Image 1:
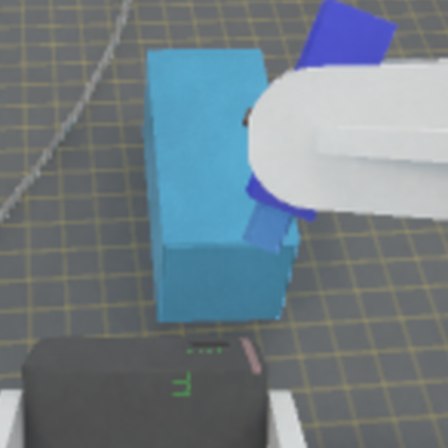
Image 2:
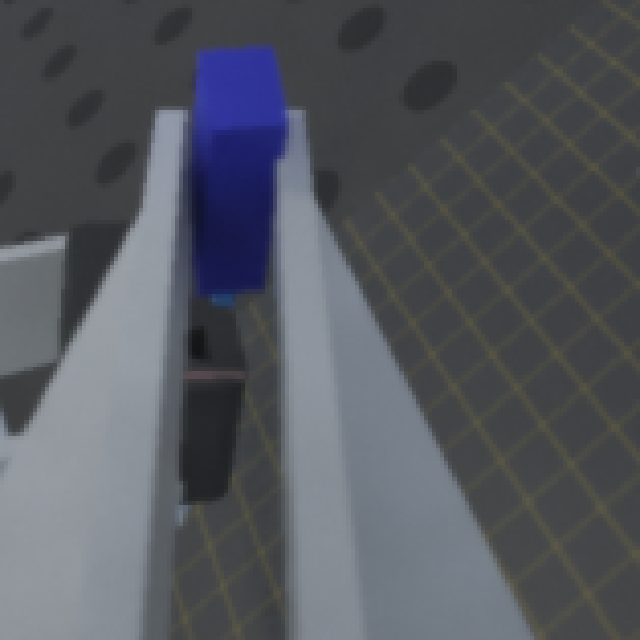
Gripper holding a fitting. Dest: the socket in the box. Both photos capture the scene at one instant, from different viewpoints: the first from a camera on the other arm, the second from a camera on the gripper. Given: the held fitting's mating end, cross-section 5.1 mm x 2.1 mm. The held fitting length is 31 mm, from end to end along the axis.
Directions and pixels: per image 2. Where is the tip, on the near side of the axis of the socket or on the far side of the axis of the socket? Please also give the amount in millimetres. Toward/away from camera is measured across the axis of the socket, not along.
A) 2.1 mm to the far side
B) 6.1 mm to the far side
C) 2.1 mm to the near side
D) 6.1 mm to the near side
D
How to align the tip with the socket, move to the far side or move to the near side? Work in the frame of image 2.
Far side
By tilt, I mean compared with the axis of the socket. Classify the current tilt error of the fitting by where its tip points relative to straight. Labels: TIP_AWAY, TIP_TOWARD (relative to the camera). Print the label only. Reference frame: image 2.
TIP_AWAY
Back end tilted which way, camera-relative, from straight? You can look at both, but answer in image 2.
Toward the camera.
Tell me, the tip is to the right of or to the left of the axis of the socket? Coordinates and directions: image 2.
Right
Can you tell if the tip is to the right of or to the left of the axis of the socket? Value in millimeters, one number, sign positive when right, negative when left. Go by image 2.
1.6
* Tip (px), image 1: [261, 246]
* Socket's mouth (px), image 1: [210, 344]
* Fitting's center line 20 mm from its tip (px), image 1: [324, 96]
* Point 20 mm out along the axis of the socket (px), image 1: [211, 186]
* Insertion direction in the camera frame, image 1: [0.00, 0.99, 0.10]
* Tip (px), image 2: [220, 285]
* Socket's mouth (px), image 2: [197, 343]
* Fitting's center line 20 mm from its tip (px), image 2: [234, 164]
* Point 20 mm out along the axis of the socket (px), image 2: [217, 184]
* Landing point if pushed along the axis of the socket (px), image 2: [207, 385]
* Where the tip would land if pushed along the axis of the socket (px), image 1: [259, 344]
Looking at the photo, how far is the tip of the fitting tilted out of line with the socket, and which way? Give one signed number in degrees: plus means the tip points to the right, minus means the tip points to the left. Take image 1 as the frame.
-21°
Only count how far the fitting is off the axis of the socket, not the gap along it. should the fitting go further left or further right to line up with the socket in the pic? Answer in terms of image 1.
further left
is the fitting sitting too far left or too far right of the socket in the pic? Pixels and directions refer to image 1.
too far right
